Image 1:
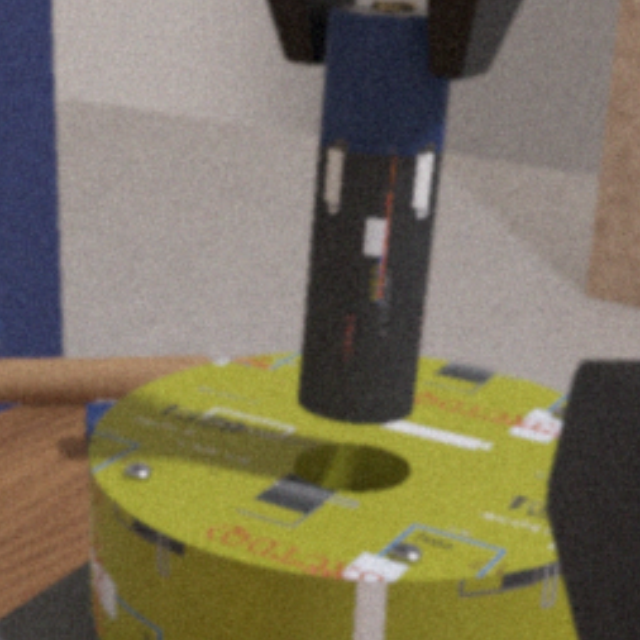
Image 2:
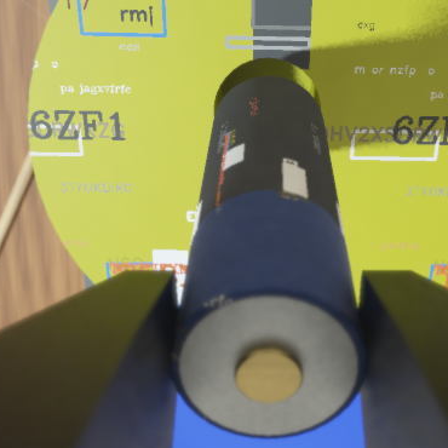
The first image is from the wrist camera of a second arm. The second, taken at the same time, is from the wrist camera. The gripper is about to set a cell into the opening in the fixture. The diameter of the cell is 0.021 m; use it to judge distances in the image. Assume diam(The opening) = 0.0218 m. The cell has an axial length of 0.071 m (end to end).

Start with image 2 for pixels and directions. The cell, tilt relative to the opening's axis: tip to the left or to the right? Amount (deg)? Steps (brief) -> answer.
Tip at [268, 131]
50 mm back along its center line: [268, 271]
If it were straight, that would be at [275, 251]
The difference has a component of 8.1 px to the left
At about 7.78 px/mm, that's 8.1 / 7.78 = 1.0 mm
Its back end leans asin(1.0 / 50) = 1° that way, so its tip points to the right
=> 1° right
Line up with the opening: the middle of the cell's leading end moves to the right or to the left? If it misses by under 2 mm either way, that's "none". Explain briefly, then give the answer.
Tip at [268, 131], opening at [267, 112]
Gap along the axis ≈ 12.3 mm
Pushed straight in, it lands at [267, 112]
Its miss has a component of 0.2 px to the right
Scale that way ≈ 4.93 px/mm
Offset = 0.2 / 4.93 = 0.0 mm
=> none
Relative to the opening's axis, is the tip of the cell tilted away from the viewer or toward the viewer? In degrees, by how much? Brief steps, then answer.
If it were straight, the cell would be seen about 17° from end-on
It's seen about 21° from end-on
Its back end leans 21 - 17 = 4° away from the viewer, so its tip points toward the viewer
=> 4° toward
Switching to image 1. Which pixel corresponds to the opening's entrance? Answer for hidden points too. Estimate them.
[351, 466]
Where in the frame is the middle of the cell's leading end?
[354, 406]
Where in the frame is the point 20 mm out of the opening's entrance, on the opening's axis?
[357, 366]
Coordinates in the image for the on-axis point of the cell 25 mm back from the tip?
[367, 273]
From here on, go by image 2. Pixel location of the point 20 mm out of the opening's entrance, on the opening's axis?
[269, 144]
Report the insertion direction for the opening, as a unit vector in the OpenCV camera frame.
[-0.04, -0.50, 0.87]
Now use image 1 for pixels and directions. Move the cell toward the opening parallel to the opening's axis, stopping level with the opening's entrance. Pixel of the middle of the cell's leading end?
[351, 467]
